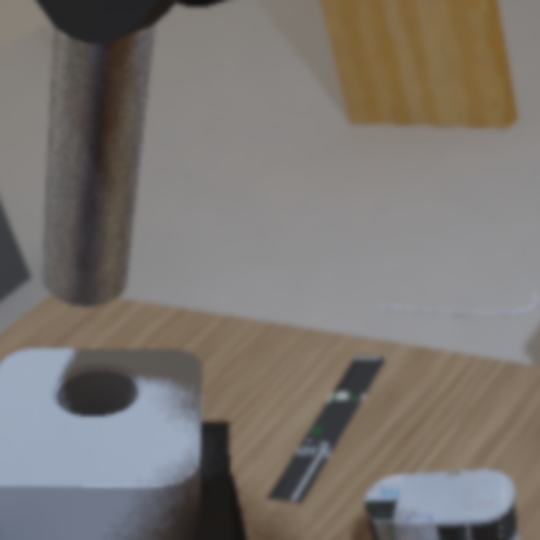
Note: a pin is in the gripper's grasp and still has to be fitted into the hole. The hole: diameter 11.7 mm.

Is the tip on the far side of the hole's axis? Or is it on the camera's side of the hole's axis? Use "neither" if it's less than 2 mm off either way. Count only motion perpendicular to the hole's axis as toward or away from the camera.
Camera's side
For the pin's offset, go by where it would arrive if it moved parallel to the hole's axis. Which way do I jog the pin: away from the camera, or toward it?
away
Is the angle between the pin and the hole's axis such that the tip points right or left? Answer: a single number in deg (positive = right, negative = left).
-7
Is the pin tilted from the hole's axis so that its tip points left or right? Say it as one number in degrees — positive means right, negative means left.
-7
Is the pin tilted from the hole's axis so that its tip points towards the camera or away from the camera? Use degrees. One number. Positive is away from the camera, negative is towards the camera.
10
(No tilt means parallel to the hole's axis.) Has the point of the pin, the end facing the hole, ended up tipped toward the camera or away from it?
Away from it
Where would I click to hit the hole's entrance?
(97, 389)
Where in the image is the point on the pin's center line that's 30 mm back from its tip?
(101, 67)
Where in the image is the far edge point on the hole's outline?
(94, 366)
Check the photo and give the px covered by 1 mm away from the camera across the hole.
4.1
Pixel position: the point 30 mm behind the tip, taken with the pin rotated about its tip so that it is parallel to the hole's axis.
(67, 51)
